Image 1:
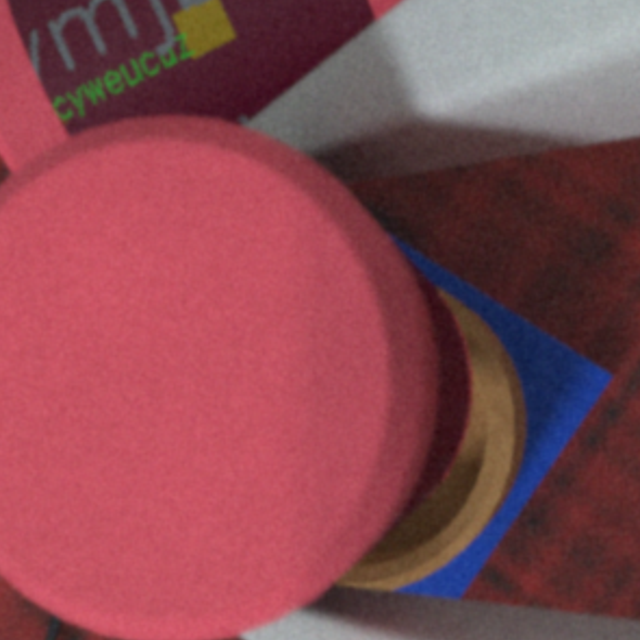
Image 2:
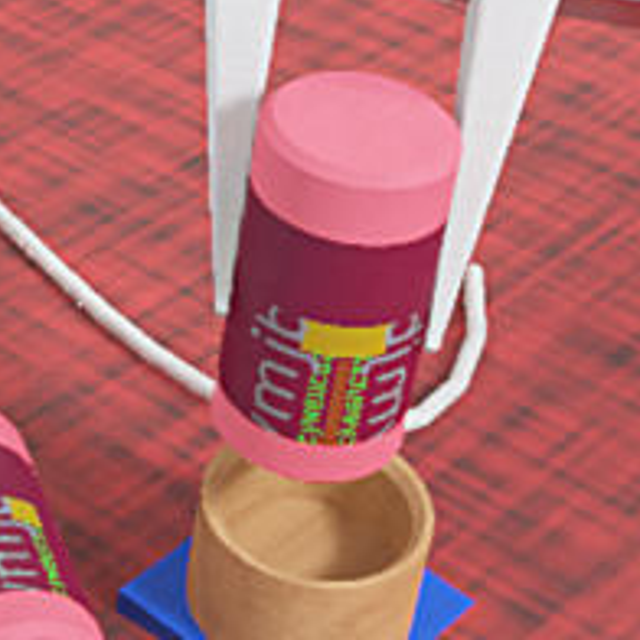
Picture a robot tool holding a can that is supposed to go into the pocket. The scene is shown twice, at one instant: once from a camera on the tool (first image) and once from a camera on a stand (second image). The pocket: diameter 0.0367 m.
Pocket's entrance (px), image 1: (344, 429)
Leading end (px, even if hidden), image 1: (321, 390)
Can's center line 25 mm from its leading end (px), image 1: (278, 388)
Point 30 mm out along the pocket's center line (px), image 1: (289, 435)
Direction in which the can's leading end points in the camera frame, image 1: [0.23, -0.06, 0.97]
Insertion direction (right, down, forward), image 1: [0.27, -0.06, 0.96]
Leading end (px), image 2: (305, 425)
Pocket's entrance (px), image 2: (317, 502)
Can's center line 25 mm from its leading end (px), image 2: (325, 316)
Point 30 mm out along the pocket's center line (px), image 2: (341, 380)
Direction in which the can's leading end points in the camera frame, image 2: [-0.12, 0.88, 0.46]
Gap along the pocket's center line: 17 mm
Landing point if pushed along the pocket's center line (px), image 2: (291, 495)
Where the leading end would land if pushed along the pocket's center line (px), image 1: (349, 391)
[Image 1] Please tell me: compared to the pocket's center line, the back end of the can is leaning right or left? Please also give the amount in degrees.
2.9° right
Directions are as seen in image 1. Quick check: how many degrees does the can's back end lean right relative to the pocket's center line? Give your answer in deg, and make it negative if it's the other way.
2.9
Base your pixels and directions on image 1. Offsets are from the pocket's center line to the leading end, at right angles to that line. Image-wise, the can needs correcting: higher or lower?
Lower
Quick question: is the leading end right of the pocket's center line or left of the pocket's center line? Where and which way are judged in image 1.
Right
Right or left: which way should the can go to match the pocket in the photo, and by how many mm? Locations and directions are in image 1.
Left, 1 mm
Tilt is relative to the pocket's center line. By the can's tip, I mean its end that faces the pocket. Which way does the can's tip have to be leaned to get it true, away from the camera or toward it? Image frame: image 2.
Away
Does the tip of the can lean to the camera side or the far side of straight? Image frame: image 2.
It leans to the camera side, by 2.9°.
